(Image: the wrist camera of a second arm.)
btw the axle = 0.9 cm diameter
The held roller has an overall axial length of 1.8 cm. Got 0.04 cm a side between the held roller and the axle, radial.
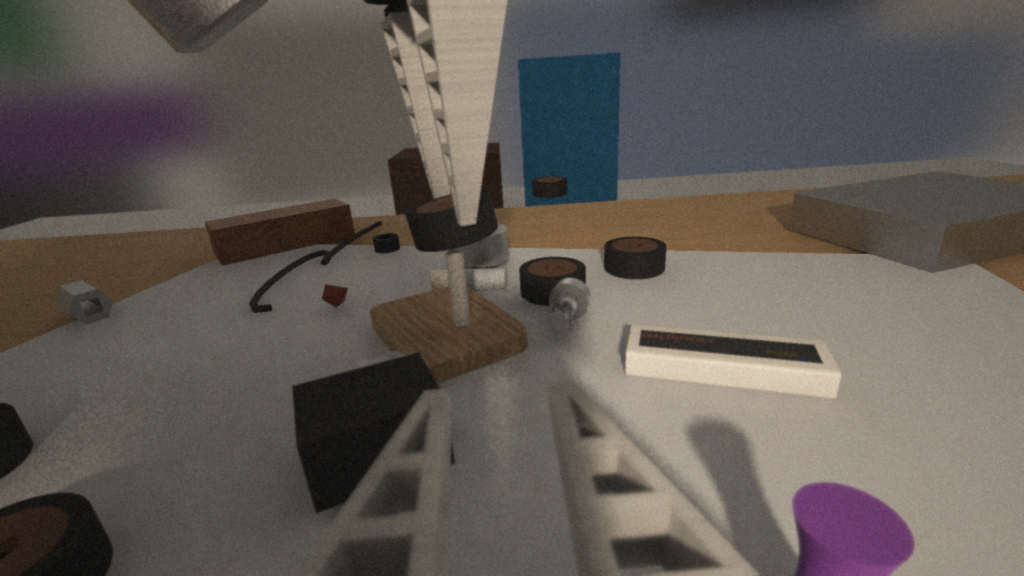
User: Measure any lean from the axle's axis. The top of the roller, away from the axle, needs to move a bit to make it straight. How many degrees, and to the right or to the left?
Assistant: 9.2° to the right

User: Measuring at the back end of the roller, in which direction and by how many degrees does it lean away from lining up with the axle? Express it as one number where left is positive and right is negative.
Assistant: +9.2°

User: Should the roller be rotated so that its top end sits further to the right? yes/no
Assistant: yes

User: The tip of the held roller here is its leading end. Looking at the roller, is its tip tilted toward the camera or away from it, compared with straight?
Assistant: toward

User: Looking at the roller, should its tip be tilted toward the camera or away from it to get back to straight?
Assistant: away

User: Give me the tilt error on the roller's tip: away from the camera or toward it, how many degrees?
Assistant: Toward the camera, 1.9°

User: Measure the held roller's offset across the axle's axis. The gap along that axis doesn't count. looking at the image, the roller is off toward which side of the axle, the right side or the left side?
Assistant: the right side
